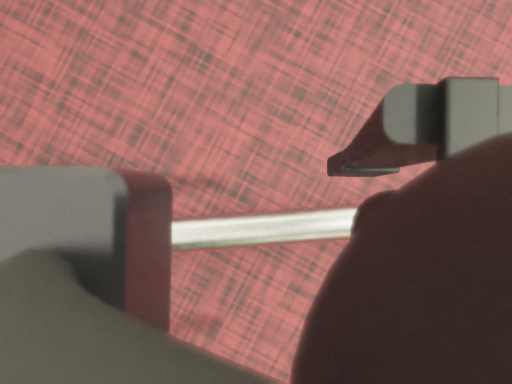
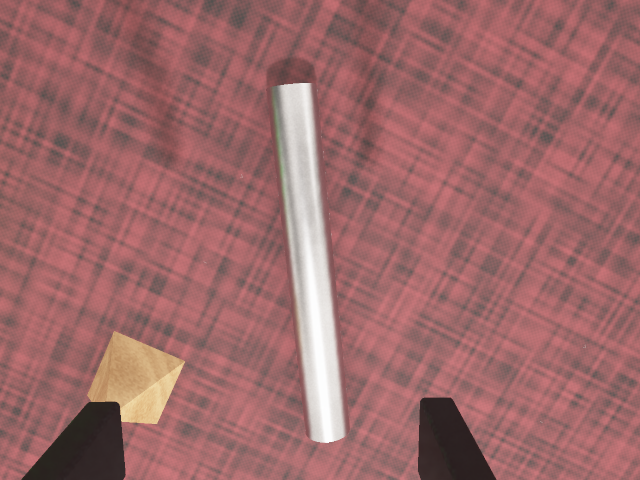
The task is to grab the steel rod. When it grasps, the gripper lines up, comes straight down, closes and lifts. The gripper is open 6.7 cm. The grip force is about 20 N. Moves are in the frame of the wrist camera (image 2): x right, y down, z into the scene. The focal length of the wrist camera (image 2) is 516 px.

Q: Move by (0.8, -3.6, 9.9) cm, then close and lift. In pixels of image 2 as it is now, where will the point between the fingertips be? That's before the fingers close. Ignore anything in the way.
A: (313, 260)

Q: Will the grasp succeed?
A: Yes.

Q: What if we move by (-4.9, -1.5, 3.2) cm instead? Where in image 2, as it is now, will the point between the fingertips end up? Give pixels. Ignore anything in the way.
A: (113, 343)

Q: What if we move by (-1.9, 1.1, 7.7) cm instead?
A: (241, 389)
